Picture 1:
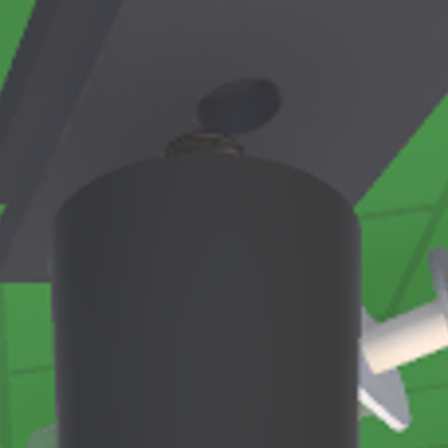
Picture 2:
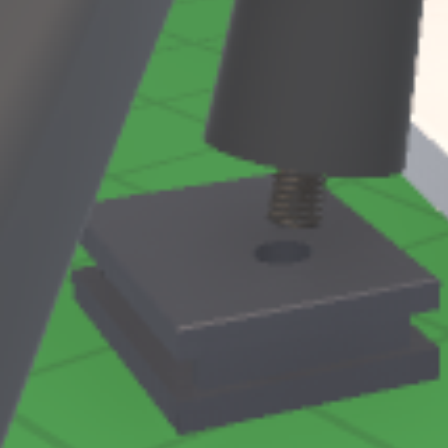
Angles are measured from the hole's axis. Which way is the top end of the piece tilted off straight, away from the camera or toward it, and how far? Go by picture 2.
Away from the camera, 7 degrees

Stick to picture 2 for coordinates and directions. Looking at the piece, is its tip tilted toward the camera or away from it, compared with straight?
toward

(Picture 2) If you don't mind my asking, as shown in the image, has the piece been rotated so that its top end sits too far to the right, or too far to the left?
Its top end sits 10° too far to the right.

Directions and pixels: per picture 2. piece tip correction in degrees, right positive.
10

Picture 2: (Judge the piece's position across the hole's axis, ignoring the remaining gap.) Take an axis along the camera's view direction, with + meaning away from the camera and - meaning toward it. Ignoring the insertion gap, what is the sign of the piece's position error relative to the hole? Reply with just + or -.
+

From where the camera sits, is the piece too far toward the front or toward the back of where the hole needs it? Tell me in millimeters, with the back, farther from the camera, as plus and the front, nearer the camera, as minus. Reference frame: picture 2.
+4.3 mm

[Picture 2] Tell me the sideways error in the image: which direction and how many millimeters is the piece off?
Right, 1.4 mm

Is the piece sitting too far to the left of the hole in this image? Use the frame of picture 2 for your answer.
No
